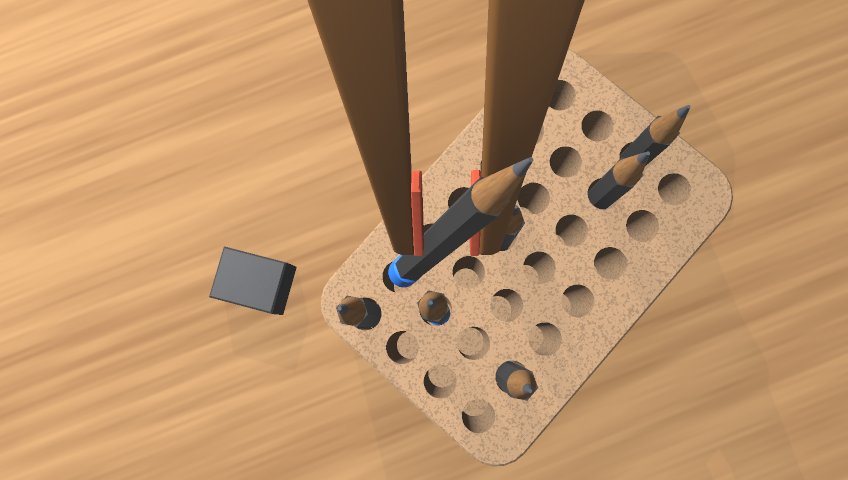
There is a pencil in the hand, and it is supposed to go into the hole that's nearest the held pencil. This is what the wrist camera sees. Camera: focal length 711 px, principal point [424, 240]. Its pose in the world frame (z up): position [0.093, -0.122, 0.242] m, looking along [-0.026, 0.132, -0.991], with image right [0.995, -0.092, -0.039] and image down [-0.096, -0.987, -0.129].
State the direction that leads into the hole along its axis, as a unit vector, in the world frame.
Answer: [0.00, 0.00, -1.00]
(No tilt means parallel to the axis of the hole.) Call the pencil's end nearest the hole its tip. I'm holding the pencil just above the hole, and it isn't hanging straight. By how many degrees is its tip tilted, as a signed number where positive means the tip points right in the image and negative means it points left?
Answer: -18°
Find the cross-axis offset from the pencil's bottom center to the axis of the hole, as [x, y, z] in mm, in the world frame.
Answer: [-1.7, 0.1, 0.0]
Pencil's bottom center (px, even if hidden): [402, 273]
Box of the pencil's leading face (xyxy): [391, 262, 413, 284]
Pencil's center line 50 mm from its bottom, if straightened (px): [385, 253]
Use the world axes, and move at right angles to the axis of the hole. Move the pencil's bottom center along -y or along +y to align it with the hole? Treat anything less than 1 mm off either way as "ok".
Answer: ok
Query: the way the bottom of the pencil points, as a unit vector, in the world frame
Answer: [-0.31, -0.10, -0.94]
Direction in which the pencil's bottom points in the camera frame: [-0.26, 0.25, 0.93]
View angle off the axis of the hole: 6°
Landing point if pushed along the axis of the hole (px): [404, 276]
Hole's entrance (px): [398, 276]
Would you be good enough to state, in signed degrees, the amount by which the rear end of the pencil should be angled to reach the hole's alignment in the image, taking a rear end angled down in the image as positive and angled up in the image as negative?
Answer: +8°
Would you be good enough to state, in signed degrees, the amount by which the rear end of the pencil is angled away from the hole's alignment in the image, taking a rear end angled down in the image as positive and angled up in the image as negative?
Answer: -8°
